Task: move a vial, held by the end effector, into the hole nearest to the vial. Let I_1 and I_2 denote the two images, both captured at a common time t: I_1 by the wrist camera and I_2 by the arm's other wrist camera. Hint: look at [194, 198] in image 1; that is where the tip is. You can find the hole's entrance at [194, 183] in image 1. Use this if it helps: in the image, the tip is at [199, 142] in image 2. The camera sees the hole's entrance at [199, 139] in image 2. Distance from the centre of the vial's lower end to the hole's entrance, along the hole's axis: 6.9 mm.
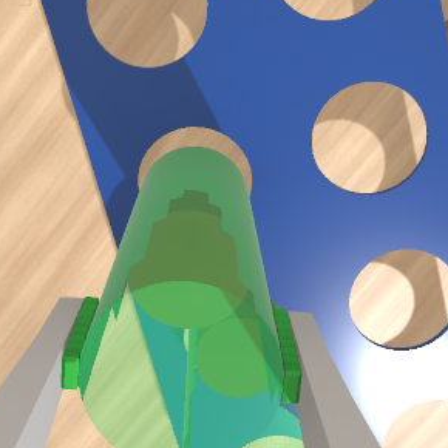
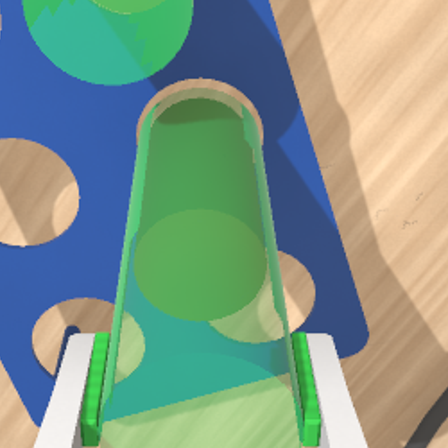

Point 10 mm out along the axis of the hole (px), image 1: [194, 194]
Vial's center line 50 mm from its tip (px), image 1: [189, 269]
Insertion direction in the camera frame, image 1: [0.01, -0.24, 0.97]
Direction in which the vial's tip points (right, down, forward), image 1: [0.01, -0.20, 0.98]
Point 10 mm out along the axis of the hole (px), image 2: [199, 156]
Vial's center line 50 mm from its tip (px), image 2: [200, 265]
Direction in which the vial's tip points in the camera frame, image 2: [0.00, -0.46, 0.89]
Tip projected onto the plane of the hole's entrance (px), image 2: [199, 131]
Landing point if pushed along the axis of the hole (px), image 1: [194, 190]

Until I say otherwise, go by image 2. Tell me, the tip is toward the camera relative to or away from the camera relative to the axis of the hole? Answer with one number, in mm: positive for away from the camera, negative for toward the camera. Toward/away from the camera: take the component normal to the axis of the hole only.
-2.0

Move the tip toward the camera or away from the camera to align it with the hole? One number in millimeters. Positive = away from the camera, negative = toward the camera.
2.0

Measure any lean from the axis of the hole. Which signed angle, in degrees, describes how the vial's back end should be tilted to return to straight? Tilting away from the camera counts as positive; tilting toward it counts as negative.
-3°

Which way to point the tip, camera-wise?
Away from the camera.
